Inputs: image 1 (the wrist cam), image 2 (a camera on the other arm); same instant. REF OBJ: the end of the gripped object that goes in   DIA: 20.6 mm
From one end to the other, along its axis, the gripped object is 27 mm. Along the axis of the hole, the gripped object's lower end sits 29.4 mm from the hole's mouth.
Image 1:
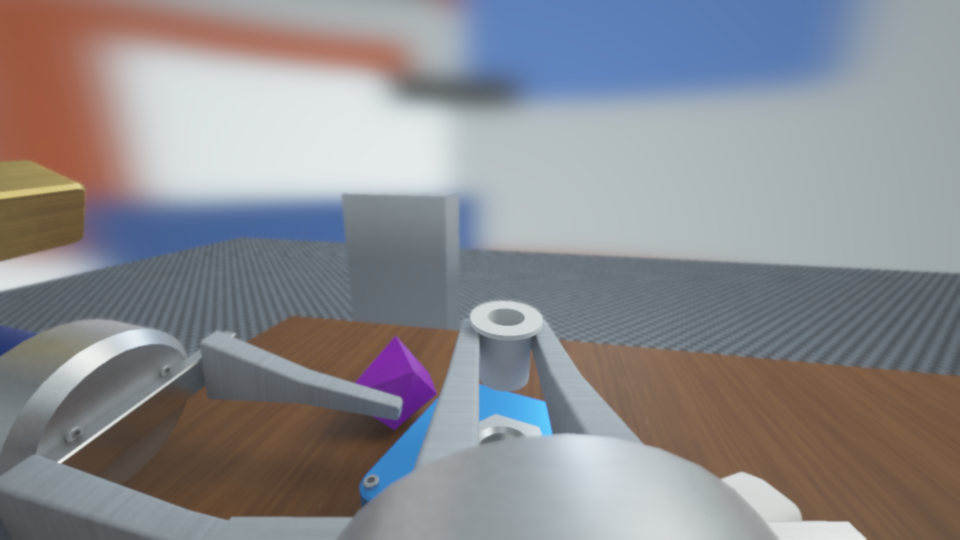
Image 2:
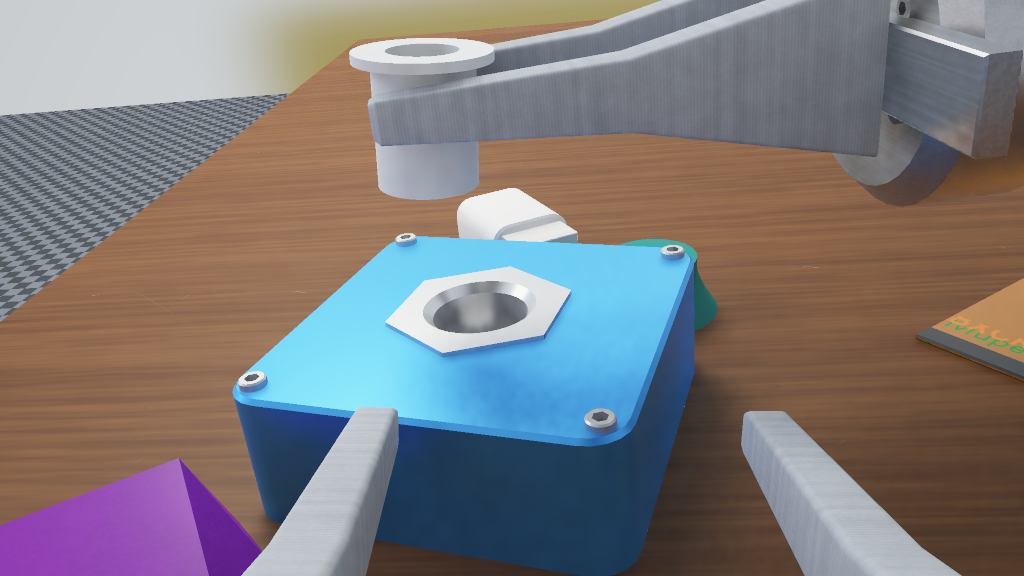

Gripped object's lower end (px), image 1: (503, 374)
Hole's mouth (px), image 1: (502, 446)
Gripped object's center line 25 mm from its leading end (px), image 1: (506, 321)
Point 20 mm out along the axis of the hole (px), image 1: (504, 405)
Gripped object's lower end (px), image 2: (429, 183)
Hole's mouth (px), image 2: (479, 305)
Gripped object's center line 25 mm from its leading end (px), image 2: (422, 60)
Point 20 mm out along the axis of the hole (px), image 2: (469, 221)
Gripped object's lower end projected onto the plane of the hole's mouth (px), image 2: (447, 309)
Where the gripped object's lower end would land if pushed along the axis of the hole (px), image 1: (501, 434)

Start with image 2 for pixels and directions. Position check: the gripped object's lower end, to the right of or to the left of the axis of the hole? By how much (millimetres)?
Left, 7.2 mm

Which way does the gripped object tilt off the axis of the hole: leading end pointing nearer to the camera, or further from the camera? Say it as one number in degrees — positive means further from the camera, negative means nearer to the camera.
0

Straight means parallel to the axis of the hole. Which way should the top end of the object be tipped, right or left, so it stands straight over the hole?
It should be tipped left.

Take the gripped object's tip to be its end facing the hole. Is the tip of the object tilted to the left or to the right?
The tip is tilted to the left.
